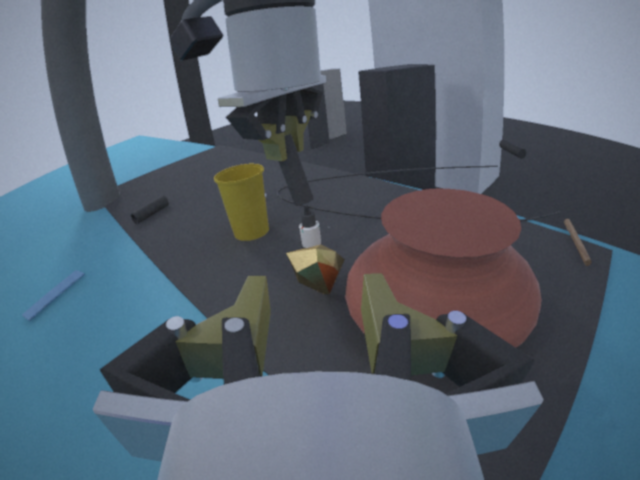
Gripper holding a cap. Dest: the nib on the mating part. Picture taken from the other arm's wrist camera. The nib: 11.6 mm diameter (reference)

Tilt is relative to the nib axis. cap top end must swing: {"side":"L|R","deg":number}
{"side":"R","deg":12}

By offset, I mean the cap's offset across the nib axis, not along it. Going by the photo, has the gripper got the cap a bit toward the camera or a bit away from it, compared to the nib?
A bit toward the camera, 3.0 mm.

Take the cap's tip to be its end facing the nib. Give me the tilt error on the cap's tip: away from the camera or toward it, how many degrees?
Toward the camera, 11°

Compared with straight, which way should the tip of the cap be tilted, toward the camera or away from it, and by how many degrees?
Away from the camera, 11°

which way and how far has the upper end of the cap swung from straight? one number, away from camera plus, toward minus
+11°
